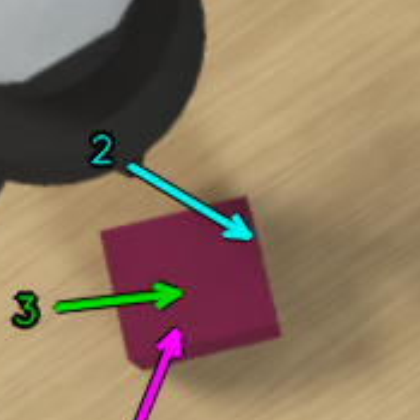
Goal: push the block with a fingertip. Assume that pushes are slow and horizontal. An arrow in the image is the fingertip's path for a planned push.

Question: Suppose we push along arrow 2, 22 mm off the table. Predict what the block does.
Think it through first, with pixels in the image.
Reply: The push goes from (131, 166) to (247, 235).
In the image, it goes mostly right.
The center of mass is at (193, 285).
The push's line passes above the center of mass.
Pushing right, above the center of mass, turns it clockwise.
Answer: It slides, and turns clockwise by about 25° (seen from above).
